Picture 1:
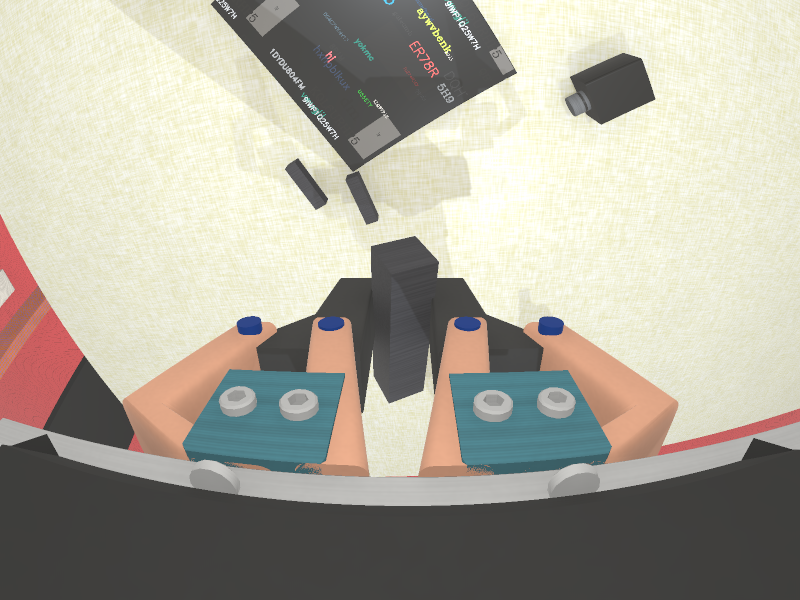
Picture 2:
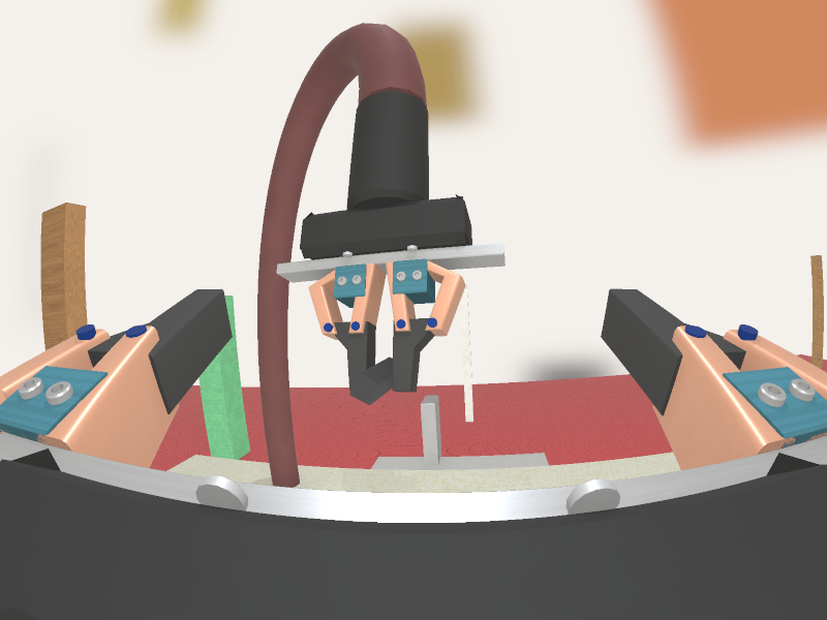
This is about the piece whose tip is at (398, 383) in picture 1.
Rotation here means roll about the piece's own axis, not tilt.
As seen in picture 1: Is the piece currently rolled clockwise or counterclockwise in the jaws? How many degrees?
counterclockwise, 26 degrees
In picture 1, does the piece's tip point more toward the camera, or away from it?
away
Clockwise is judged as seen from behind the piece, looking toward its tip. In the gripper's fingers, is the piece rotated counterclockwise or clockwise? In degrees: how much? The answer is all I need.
counterclockwise, 26 degrees
